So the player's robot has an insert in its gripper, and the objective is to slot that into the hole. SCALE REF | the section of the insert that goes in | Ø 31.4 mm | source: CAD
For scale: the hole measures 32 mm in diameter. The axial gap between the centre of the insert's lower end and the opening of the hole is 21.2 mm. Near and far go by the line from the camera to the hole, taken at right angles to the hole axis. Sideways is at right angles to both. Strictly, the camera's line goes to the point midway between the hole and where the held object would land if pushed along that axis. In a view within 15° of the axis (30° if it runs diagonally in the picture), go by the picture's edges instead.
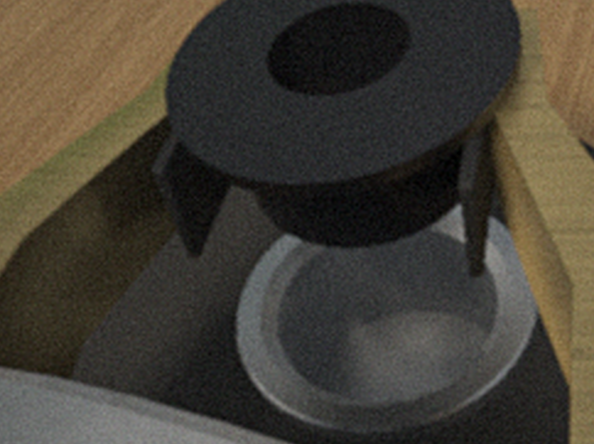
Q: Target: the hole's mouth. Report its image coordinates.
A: [382, 297]

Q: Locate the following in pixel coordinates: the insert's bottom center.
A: [367, 151]

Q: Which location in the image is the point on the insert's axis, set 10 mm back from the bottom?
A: [350, 93]

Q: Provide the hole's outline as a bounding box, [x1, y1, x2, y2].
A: [272, 216, 496, 392]

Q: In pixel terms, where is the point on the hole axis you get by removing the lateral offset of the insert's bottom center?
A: [349, 188]

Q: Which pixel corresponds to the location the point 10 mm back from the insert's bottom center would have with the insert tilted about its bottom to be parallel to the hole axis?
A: [352, 89]

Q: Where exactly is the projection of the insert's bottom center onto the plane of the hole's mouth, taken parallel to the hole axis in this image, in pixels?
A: [396, 261]

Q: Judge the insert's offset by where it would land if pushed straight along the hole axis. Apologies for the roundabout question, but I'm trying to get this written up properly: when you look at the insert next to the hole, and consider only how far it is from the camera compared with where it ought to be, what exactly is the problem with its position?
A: It's too far from the camera

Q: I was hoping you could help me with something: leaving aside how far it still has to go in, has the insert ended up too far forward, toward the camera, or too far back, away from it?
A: back

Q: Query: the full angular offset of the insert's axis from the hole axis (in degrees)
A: 5
